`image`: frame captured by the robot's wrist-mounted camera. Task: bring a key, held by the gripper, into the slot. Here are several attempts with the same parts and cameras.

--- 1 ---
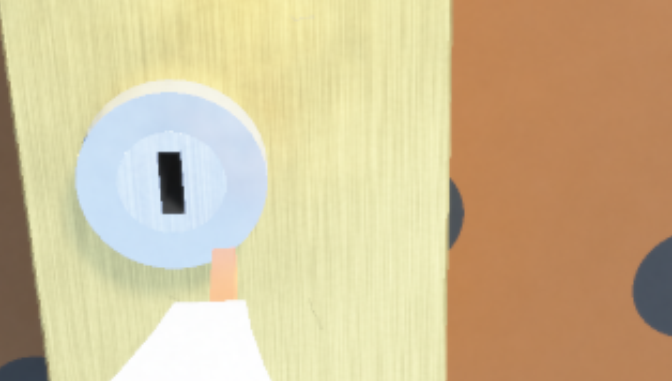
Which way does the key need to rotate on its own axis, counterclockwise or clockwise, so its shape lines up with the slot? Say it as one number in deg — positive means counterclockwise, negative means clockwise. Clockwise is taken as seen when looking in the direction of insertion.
0

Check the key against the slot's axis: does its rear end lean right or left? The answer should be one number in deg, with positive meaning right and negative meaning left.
0

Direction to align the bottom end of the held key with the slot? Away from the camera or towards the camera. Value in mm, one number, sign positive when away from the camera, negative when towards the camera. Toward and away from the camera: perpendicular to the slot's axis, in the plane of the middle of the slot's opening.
-6
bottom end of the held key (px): (226, 266)
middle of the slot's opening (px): (171, 183)
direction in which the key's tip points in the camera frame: [0.02, -0.44, 0.90]

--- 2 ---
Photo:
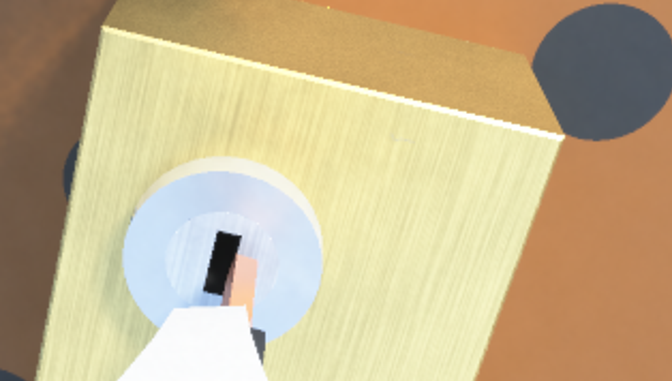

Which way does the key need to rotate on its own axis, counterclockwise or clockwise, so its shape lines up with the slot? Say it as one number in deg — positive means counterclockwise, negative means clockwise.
3

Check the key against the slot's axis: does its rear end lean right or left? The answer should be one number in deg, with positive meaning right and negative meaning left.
0

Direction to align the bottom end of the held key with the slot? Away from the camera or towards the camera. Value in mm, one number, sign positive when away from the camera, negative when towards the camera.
-1
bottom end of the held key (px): (239, 275)
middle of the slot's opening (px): (221, 263)
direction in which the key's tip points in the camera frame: [0.08, -0.41, 0.91]

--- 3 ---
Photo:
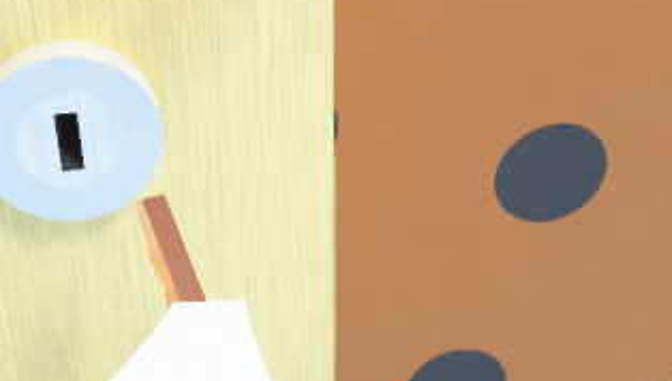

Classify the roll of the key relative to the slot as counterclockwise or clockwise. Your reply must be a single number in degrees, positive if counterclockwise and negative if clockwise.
0

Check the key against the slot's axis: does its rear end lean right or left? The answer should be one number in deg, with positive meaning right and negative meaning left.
10

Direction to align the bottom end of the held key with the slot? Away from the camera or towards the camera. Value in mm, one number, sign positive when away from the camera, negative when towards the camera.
1
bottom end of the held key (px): (148, 206)
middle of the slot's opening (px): (69, 142)
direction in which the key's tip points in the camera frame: [-0.29, -0.67, 0.69]

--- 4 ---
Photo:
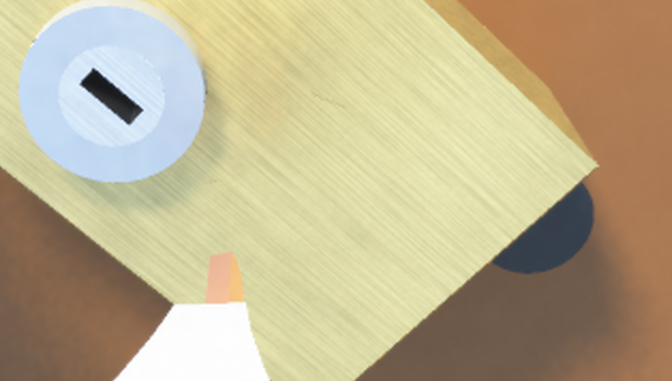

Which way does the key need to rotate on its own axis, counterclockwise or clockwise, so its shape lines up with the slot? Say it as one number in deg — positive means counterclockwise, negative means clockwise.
34

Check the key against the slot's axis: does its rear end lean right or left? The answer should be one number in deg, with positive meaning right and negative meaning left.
0

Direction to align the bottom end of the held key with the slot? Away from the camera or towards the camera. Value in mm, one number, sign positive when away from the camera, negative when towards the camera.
-14
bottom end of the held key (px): (229, 272)
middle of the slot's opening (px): (111, 96)
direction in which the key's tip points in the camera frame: [0.04, -0.42, 0.91]

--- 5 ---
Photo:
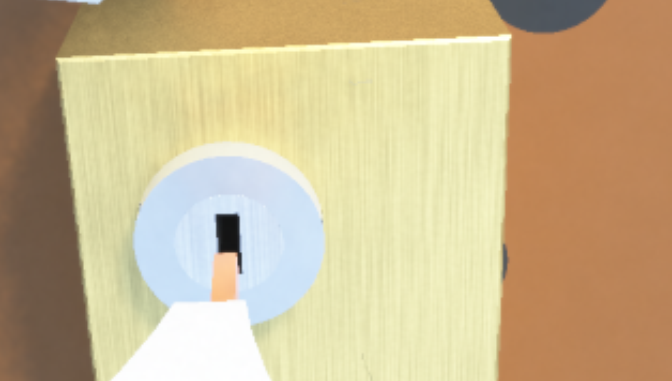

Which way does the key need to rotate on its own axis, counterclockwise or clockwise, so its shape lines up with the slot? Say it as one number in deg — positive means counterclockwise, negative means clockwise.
0

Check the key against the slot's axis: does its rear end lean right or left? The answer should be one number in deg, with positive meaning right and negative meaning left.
0

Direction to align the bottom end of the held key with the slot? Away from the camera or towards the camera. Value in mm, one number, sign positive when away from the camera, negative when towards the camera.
0
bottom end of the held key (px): (227, 272)
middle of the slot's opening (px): (228, 244)
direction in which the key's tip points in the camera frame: [0.03, -0.42, 0.91]

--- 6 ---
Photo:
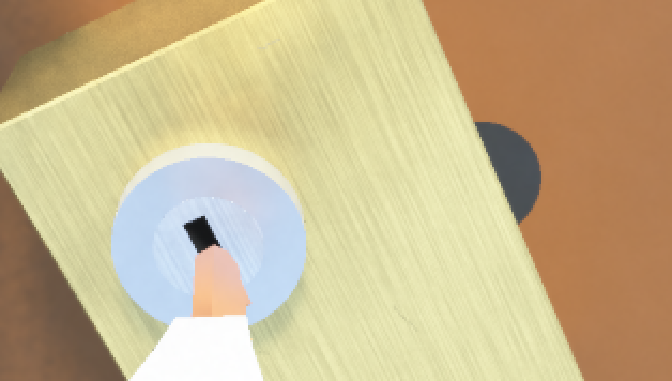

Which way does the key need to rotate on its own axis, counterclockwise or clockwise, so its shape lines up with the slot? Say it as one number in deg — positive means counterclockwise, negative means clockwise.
-7

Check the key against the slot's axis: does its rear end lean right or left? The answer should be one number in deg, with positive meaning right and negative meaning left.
0
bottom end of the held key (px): (223, 263)
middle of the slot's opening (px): (208, 248)
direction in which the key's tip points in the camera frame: [0.01, -0.47, 0.88]

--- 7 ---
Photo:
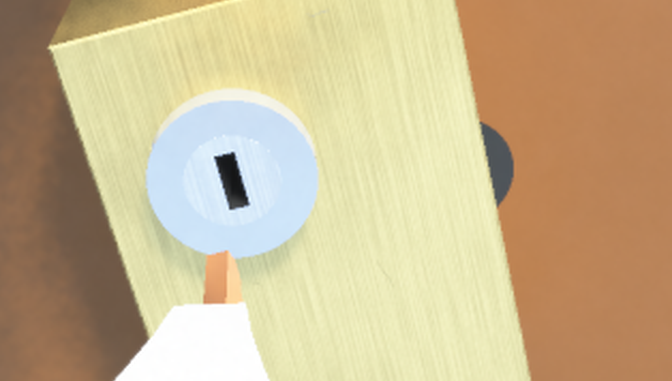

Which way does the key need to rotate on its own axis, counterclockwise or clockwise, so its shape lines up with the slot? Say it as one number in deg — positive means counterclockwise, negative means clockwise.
0

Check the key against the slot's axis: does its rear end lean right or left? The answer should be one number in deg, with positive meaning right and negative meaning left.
0

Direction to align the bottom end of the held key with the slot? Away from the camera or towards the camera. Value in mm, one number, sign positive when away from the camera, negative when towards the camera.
0
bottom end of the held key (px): (227, 271)
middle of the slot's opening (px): (232, 181)
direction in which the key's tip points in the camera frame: [0.03, -0.43, 0.90]

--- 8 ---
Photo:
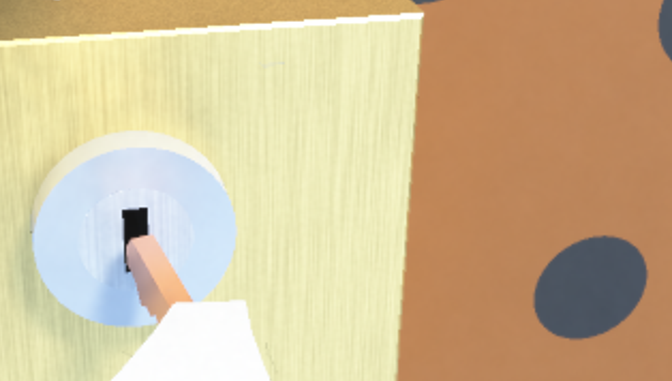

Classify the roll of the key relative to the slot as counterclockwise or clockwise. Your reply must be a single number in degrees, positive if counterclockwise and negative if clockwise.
3

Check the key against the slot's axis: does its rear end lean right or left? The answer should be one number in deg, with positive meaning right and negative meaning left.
9

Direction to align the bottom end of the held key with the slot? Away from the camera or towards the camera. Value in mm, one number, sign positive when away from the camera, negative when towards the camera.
-1
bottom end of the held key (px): (137, 253)
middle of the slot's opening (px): (136, 240)
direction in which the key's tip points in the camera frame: [-0.34, -0.49, 0.80]
